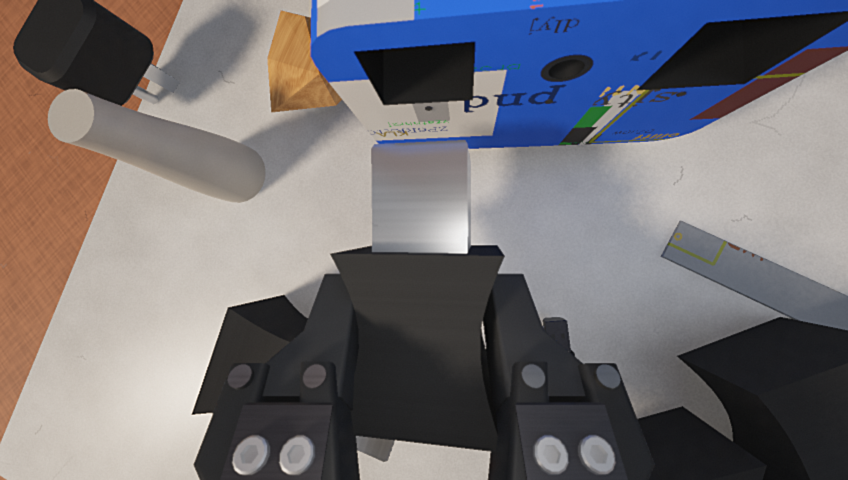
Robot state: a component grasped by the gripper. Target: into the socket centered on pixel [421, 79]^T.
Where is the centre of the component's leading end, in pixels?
(426, 152)

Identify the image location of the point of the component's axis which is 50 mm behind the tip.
(426, 335)

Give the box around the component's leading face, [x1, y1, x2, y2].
[374, 139, 469, 161]

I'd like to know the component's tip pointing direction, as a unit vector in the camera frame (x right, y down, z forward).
[0.00, -1.00, -0.05]

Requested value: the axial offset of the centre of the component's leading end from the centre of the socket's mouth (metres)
0.0120 m

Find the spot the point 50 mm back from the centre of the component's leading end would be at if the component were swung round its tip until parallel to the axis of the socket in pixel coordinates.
(426, 341)

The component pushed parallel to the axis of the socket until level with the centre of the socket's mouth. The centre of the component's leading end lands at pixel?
(426, 107)

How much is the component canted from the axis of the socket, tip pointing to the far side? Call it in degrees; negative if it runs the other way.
-5

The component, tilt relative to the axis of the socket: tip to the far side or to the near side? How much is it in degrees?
Near side, 5°

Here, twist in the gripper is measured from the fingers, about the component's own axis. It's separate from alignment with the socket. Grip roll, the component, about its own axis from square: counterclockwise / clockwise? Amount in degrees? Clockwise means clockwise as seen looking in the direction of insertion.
Counterclockwise, 10°

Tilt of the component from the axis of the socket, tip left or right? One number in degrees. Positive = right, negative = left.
0

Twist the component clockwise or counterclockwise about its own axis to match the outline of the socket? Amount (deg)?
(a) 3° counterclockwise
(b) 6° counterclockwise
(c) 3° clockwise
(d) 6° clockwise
c

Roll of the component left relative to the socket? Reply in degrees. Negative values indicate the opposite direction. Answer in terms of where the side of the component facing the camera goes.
3

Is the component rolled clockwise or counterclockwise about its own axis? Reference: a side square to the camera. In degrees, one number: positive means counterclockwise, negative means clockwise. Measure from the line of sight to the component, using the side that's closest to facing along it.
10

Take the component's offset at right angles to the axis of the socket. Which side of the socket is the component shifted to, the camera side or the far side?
The far side, 14.5 mm.

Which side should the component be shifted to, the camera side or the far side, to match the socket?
The camera side, 14.5 mm.
